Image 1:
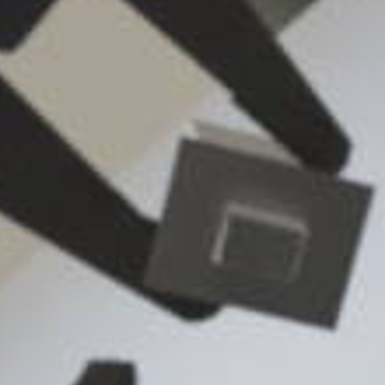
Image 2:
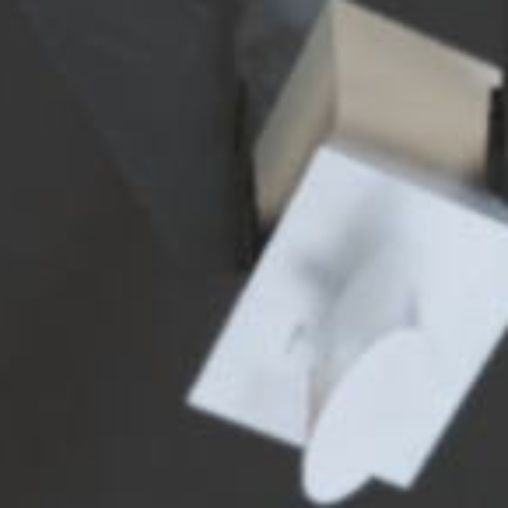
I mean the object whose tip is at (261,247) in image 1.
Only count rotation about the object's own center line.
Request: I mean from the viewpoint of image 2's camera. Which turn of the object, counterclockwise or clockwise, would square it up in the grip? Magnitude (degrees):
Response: Counterclockwise, 25.7°
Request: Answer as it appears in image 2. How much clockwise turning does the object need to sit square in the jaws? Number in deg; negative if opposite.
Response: -25.7
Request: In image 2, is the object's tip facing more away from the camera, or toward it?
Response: Away
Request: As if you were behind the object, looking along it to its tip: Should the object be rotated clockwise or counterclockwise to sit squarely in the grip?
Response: Counterclockwise
